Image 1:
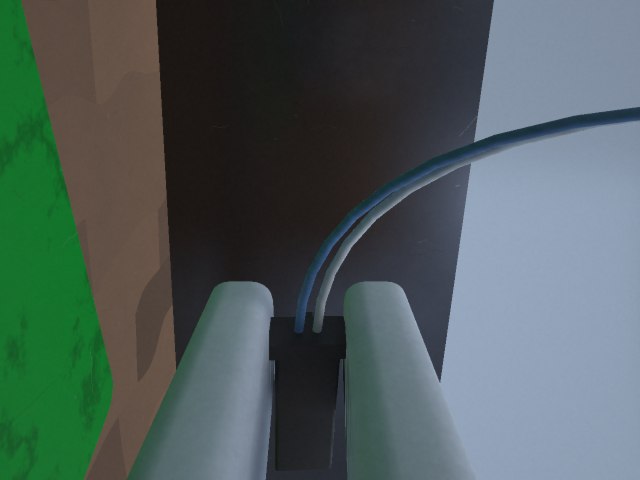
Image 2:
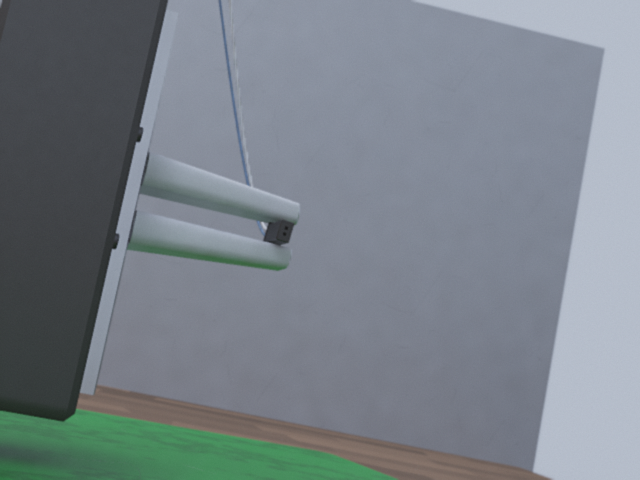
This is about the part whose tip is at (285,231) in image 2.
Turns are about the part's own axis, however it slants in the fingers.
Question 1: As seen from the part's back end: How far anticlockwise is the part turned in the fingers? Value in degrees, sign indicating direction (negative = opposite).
5
